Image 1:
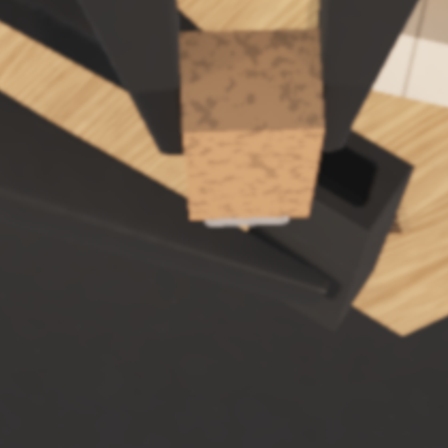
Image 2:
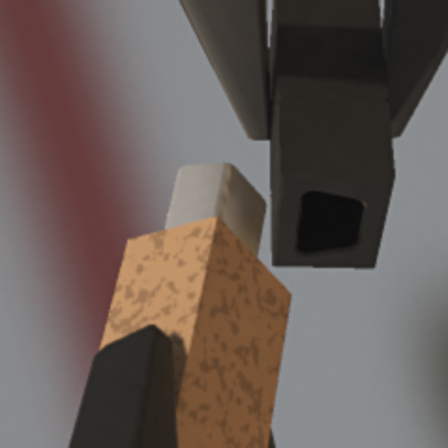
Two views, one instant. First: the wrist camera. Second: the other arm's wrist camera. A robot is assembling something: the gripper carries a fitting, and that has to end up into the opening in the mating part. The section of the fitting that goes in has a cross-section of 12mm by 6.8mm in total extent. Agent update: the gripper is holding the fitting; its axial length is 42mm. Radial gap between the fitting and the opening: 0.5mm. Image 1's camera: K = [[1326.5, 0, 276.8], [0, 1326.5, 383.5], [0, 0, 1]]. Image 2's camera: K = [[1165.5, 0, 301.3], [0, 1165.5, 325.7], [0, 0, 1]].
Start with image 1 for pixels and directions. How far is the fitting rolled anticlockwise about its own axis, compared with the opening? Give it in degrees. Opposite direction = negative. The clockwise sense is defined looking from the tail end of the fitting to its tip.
35

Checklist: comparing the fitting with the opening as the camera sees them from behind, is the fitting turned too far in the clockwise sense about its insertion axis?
No

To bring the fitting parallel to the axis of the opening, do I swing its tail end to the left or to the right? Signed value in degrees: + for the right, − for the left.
2

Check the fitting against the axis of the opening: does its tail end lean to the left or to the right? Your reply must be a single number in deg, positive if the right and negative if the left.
-2

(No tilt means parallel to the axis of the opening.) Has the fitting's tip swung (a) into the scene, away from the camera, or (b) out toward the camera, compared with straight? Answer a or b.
a

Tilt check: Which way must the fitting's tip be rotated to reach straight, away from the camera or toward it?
The tip must be rotated 9° toward the camera.

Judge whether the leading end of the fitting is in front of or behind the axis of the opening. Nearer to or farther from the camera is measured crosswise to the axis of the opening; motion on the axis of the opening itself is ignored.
In front

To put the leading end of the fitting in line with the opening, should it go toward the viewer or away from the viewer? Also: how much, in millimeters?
Away, 10 mm

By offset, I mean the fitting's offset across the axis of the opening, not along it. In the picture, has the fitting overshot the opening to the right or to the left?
It has overshot to the left.

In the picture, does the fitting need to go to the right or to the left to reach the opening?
It needs to go to the right.
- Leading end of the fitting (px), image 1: [246, 203]
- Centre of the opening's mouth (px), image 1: [337, 166]
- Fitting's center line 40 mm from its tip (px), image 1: [251, 87]
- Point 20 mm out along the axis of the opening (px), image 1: [358, 92]
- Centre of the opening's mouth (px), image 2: [330, 225]
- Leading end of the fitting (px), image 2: [227, 189]
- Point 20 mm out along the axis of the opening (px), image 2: [337, 360]
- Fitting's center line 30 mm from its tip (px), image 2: [182, 408]
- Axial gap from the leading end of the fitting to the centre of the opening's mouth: 1 mm
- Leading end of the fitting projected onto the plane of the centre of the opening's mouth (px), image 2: [227, 183]
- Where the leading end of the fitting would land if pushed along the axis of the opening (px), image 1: [245, 206]
